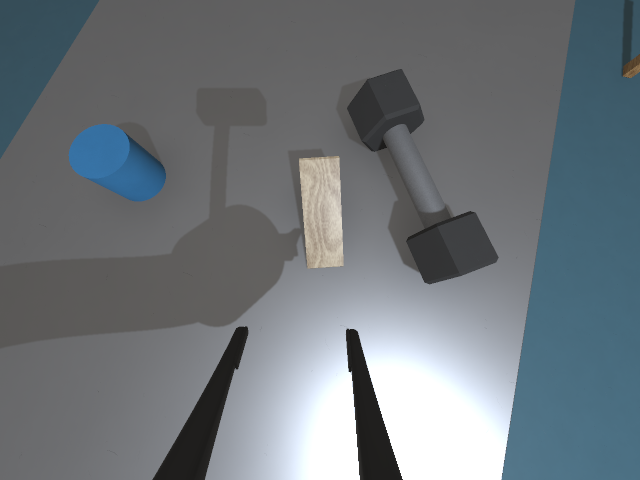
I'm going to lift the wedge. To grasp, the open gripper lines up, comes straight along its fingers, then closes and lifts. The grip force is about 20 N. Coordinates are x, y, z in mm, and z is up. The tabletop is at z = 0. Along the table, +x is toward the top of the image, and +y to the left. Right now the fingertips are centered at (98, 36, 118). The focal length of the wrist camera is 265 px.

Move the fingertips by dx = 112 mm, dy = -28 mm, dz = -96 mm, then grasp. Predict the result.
A finger hits the wedge on the way in.

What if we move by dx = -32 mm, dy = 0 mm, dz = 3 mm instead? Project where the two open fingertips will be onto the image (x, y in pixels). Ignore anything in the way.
(242, 401) and (348, 404)

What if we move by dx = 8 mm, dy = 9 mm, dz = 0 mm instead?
(232, 312) and (328, 314)

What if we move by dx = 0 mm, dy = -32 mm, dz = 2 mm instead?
(309, 329) and (408, 332)

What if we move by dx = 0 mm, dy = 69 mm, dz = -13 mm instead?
(130, 326) and (219, 328)
